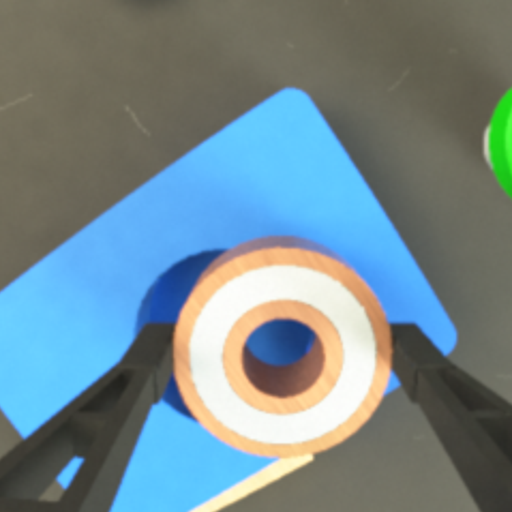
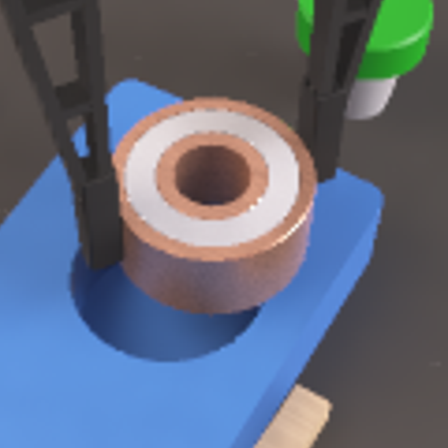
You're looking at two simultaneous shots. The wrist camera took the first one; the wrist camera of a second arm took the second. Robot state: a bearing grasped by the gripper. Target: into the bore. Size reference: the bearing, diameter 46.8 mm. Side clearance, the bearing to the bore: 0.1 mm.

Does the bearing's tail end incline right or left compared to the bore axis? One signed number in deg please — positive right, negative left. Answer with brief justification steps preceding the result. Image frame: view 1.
Leading end at (280, 330)
20 mm back along its center line: (282, 354)
If it were straight, that would be at (282, 354)
The difference has a component of 0.0 px right
At about 4.67 px/mm, that's 0.0 / 4.67 = 0.0 mm
Its tail end leans asin(0.0 / 20) = 0° that way
Answer: 0

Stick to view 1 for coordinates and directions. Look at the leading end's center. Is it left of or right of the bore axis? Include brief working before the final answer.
Leading end at (280, 330), bore at (226, 341)
Gap along the axis ≈ 4.9 mm
Pushed straight in, it lands at (279, 325)
Its miss has a component of 52.0 px right
Scale that way ≈ 3.97 px/mm
Offset = 52.0 / 3.97 = 13.1 mm
Answer: Right

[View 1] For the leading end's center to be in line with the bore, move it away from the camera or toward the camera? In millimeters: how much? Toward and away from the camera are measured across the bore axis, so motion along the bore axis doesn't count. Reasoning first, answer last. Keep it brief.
View 1: leading end at (280, 330), bore at (226, 341)
View 2: leading end at (210, 232), bore at (168, 276)
Let g be the gap along the axis, d the offset away from view 1's camera, and s the offset to the right in view 1
s ≈ 13.1 mm
In view 1 it looks -5.0 mm out along the axis: 0.28 g + 0.95 d - 0.14 s = -5.0
In view 2 it looks 10.4 mm out along the axis: 0.55 g - 0.78 d + 0.3 s = 10.4
Solving: g = 5.0 mm, d = -4.8 mm
Answer: Away, 4.8 mm
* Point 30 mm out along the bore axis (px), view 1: (219, 381)
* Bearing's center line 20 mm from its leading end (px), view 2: (211, 181)
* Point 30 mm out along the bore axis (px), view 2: (166, 202)
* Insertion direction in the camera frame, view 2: [0.00, 0.37, 0.93]
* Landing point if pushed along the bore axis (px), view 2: (210, 243)
